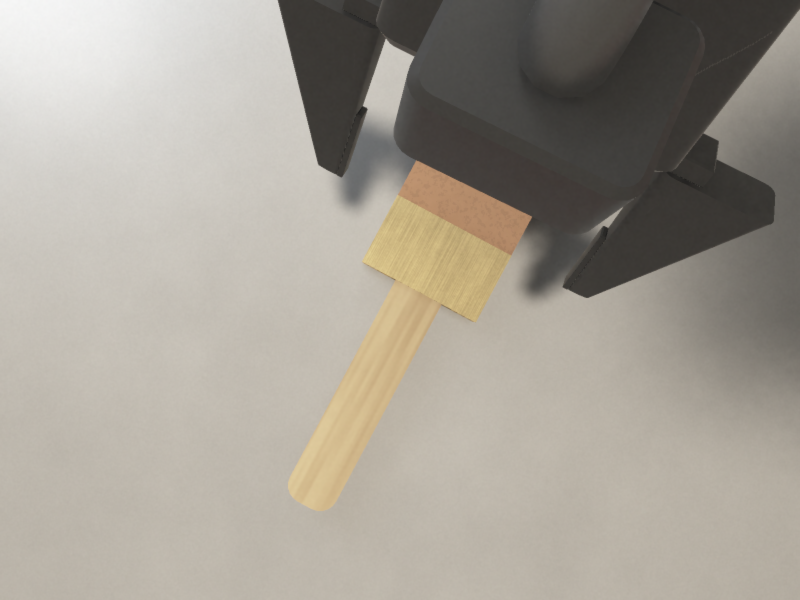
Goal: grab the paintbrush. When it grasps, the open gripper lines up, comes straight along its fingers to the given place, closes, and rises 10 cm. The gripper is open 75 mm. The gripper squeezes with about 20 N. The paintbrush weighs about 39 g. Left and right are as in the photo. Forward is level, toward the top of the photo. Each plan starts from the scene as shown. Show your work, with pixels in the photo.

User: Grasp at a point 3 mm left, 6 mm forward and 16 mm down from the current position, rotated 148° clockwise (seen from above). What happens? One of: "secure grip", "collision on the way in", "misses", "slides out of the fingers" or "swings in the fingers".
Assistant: Open fingertips: (326, 224) and (554, 204)
Their height above the table: 26 mm
Way in: clear.
Between the pads: nothing. They close 14 mm short of it.
Answer: misses

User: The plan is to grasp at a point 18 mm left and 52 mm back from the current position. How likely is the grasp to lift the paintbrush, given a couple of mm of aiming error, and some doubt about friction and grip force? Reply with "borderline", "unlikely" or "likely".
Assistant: Open fingertips: (284, 344) and (504, 453)
Their height above the table: 42 mm
Way in: clear.
Between the pads: nothing. They close 37 mm short of it.
Answer: unlikely
